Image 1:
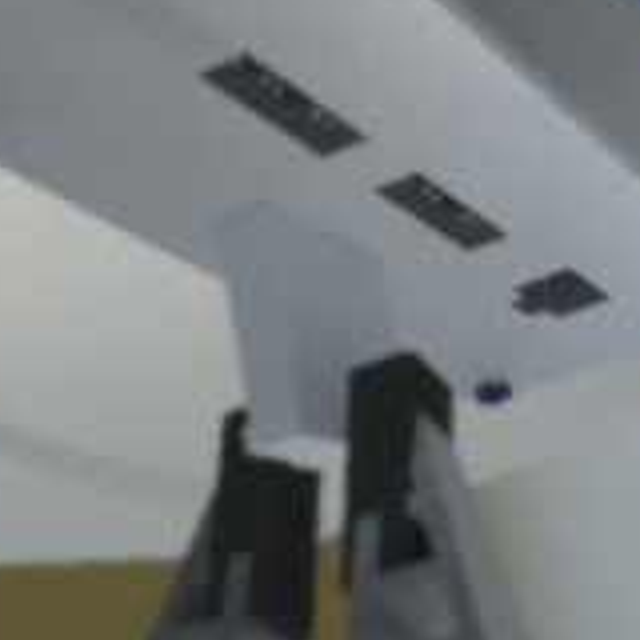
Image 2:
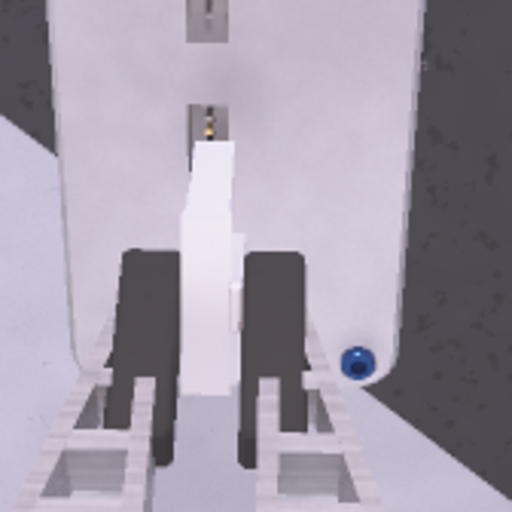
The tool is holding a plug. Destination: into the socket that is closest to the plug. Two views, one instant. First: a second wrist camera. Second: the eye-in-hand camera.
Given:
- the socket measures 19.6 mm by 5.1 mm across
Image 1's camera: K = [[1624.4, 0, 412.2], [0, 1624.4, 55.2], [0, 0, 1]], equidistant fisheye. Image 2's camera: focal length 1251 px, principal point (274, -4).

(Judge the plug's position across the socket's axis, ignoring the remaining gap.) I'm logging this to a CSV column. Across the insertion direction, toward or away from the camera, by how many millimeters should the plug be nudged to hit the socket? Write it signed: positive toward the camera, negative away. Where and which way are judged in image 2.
-1.9
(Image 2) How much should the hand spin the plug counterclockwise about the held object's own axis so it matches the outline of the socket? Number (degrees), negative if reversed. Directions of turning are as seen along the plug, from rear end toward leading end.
+0.2
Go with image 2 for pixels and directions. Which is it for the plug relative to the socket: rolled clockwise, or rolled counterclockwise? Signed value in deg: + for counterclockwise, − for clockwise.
-0.2
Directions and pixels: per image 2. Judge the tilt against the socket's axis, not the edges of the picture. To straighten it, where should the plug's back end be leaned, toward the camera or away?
It should be leaned away from the camera.
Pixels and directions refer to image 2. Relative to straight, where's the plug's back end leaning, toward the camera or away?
It's leaning toward the camera.
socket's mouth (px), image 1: (286, 108)
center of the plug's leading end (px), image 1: (300, 233)
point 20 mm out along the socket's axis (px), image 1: (313, 318)
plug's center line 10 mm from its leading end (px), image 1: (321, 344)
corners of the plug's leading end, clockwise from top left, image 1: (214, 216), (259, 198), (378, 247), (335, 264)
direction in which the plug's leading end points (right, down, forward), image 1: [-0.20, -0.87, 0.44]
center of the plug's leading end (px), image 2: (214, 213)
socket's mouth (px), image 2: (208, 172)
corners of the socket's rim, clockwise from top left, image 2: (187, 104), (229, 105), (228, 237), (189, 236)
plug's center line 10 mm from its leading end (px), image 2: (210, 259)
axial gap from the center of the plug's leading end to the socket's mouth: 11.1 mm
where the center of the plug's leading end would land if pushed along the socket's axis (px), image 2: (218, 160)
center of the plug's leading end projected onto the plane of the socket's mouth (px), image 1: (286, 121)
